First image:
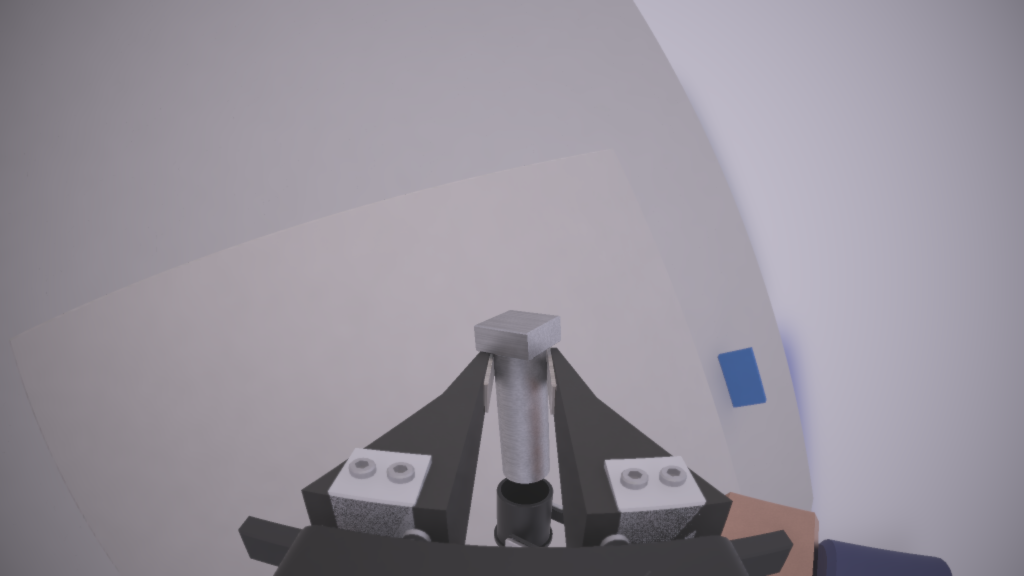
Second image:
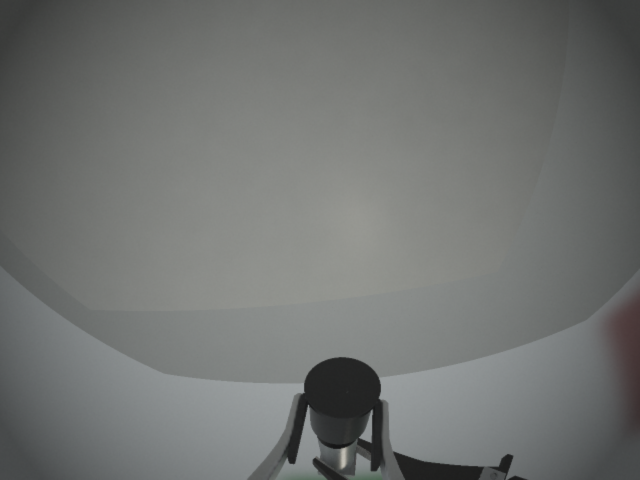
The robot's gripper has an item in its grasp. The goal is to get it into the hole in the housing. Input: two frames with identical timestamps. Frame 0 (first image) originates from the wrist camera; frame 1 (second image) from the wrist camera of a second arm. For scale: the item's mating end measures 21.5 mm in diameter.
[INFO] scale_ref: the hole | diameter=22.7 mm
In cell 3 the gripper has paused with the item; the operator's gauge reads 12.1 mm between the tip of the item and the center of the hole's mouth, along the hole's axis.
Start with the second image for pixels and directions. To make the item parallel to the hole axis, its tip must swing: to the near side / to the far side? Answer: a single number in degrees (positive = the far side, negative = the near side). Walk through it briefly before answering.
Tip at [337, 430]
50 mm back along its center line: [338, 454]
If it were straight, that would be at [334, 458]
The difference has a component of 4.0 px to the far side
At about 1.32 px/mm, that's 4.0 / 1.32 = 3.0 mm
Its tail end leans asin(3.0 / 50) = 3° that way, so its tip points to the near side
Answer: 3
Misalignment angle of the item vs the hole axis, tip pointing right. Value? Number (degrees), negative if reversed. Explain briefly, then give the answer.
Tip at [337, 430]
50 mm back along its center line: [338, 454]
If it were straight, that would be at [334, 458]
The difference has a component of 3.5 px right
At about 1.55 px/mm, that's 3.5 / 1.55 = 2.3 mm
Its tail end leans asin(2.3 / 50) = 3° that way, so its tip points left
Answer: -3
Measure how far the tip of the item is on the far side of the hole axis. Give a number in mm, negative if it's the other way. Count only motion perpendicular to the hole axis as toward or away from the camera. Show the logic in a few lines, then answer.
The second image: tip at [337, 430], hole at [338, 420]
The first image: tip at [526, 469], hole at [525, 489]
Let g be the gap along the axis, d the offset away from the second image's camera, and s the offset to the right in the second image
s ≈ 0.0 mm
In the second image it looks 5.6 mm out along the axis: 0.44 g - 0.9 d = 5.6
In the first image it looks 9.4 mm out along the axis: 0.78 g + 0.33 d - 0.53 s = 9.4
Solving: g = 12.2 mm, d = -0.3 mm
Answer: -0.3
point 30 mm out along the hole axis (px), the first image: [527, 436]
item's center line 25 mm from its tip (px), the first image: [523, 423]
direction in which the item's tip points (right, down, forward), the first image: [0.06, 0.98, 0.20]
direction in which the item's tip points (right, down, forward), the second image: [-0.07, -0.88, -0.46]
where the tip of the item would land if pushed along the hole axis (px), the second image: [338, 420]
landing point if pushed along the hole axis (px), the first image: [525, 489]
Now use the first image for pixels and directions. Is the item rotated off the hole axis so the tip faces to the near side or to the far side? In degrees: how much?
0°
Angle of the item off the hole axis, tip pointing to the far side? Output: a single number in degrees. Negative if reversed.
0
